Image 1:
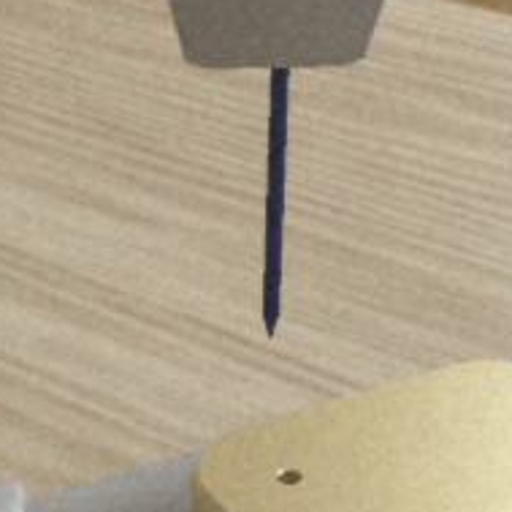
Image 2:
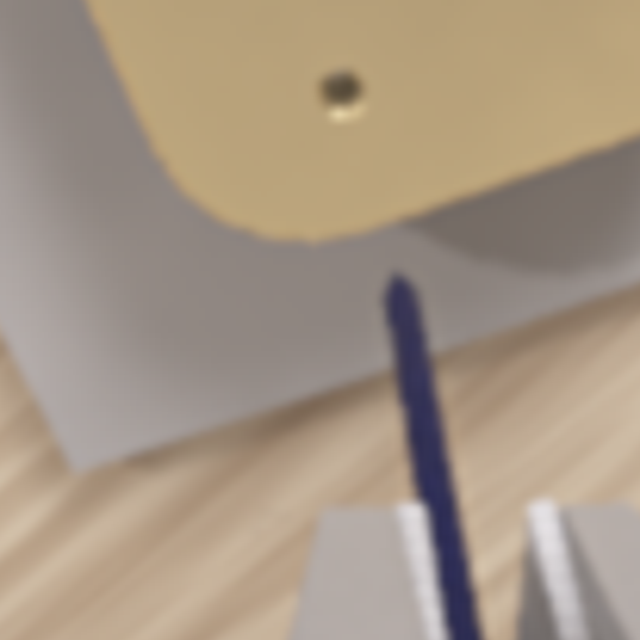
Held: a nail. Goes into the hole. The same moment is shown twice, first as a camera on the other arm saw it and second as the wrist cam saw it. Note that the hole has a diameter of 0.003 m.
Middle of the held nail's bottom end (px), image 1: [270, 338]
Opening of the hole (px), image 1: [289, 476]
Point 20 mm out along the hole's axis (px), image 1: [292, 329]
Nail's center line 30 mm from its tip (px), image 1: [279, 91]
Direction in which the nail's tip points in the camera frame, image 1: [-0.04, 0.92, 0.39]
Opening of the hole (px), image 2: [341, 93]
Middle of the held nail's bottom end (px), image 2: [396, 273]
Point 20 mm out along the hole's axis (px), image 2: [364, 228]
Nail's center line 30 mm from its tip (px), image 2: [451, 585]
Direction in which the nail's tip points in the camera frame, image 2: [0.00, -0.41, 0.91]
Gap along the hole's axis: 20.1 mm
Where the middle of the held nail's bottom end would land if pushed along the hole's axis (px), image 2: [369, 133]
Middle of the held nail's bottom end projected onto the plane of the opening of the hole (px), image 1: [267, 487]

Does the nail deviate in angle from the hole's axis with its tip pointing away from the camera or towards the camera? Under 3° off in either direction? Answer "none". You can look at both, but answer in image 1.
none

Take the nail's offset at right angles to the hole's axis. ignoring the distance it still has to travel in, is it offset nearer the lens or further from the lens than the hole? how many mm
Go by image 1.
nearer the lens, 2.3 mm

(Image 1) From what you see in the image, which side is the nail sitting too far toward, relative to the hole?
The left

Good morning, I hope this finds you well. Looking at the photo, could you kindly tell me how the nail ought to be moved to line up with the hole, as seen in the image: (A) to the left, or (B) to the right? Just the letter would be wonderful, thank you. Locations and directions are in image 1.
B
